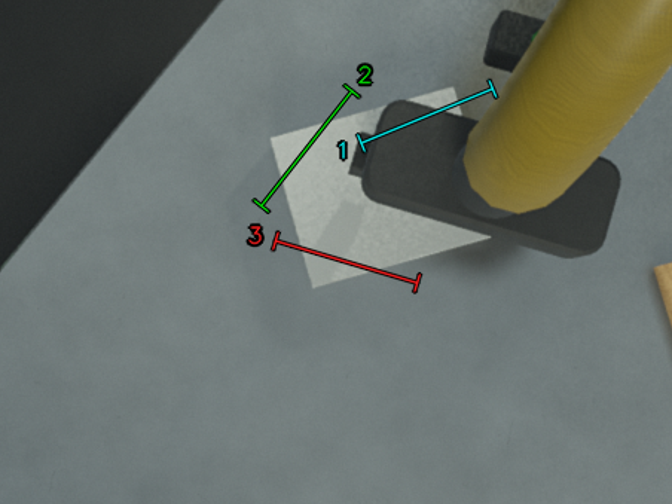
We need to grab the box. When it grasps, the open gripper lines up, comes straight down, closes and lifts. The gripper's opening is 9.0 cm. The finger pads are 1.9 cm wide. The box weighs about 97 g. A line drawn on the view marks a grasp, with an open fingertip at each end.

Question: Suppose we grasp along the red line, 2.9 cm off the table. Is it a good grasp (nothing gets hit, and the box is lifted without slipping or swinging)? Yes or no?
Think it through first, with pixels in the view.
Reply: Open fingertips: [275, 240] and [417, 282]
Way in: clear.
The fingers overlap it by 0.6 cm from their tips.
They meet a corner or a slope.
That's too steep for friction to hold.
Answer: No
